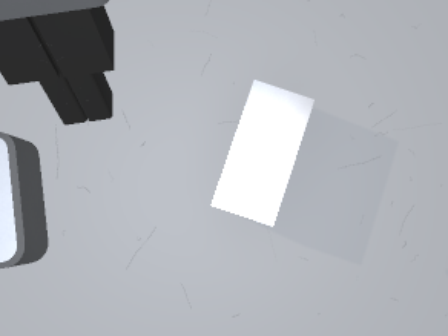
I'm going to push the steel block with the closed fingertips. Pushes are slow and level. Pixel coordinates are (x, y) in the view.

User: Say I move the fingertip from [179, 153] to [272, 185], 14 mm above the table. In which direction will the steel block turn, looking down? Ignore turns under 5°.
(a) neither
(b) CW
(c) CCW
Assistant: c

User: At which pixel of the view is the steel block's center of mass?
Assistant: [263, 153]
